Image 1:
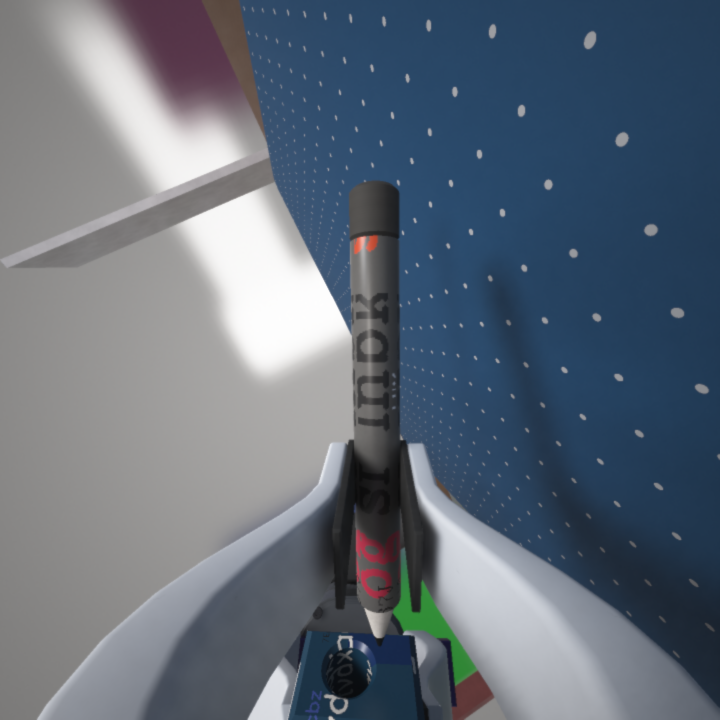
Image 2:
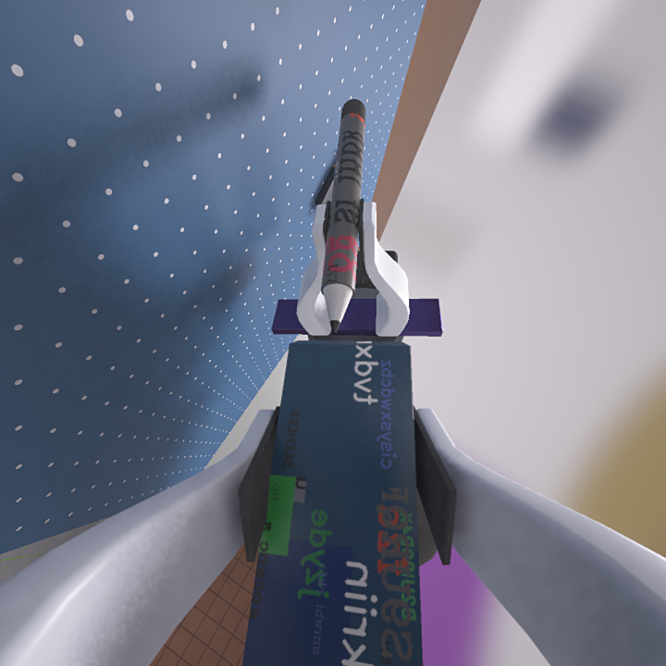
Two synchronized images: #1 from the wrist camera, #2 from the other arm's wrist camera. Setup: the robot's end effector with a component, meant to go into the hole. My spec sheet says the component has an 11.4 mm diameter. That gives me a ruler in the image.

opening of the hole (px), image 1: (348, 667)
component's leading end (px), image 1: (379, 644)
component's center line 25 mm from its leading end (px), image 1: (378, 557)
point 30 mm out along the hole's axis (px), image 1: (347, 563)
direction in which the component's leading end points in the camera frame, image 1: [0.02, 0.99, 0.11]
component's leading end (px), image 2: (334, 333)
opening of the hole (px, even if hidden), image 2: (359, 353)
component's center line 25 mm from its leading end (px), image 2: (339, 267)
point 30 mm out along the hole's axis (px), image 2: (363, 271)
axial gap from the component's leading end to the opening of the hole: 6.0 mm
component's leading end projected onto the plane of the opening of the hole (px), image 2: (332, 351)
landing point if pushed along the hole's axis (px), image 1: (379, 664)
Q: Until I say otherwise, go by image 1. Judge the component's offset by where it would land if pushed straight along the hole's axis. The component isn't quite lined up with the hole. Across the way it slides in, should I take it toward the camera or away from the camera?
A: toward
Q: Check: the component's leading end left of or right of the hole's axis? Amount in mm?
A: 8.2 mm right
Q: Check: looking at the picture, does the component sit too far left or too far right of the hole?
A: Too far right
